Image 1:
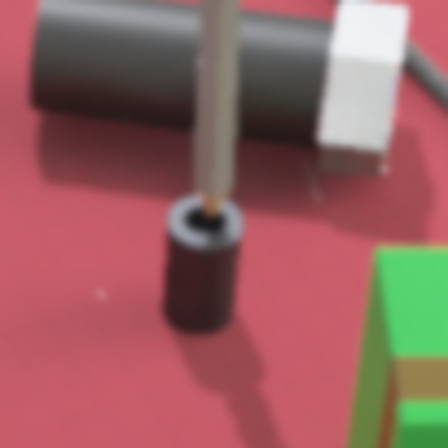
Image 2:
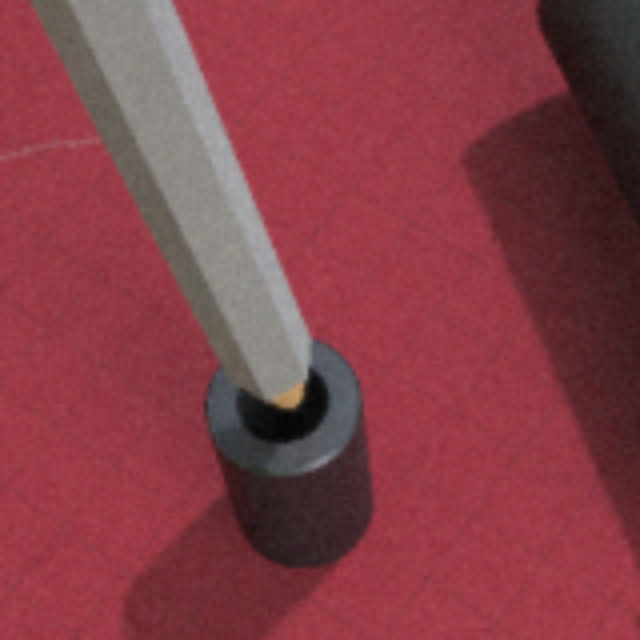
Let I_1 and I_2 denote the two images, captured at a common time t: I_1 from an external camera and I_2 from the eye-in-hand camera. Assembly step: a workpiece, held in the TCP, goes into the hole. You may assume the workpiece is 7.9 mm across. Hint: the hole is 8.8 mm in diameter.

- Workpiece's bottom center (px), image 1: [211, 217]
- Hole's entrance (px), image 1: [205, 220]
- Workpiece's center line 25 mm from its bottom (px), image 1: [215, 127]
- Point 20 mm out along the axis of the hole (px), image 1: [211, 140]
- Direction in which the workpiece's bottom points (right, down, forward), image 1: [0.04, 0.61, 0.79]
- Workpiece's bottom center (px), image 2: [293, 408]
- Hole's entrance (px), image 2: [282, 401]
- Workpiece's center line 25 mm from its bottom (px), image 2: [229, 272]
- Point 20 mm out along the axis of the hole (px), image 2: [259, 289]
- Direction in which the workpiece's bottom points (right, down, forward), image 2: [0.12, 0.44, 0.89]
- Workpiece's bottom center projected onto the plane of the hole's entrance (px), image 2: [293, 409]
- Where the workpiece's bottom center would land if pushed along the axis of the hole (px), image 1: [211, 218]

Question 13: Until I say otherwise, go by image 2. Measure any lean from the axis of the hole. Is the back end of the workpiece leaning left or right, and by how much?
Left, 7°

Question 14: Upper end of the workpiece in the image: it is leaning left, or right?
left

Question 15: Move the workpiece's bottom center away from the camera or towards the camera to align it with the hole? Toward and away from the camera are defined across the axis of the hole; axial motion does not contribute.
Away
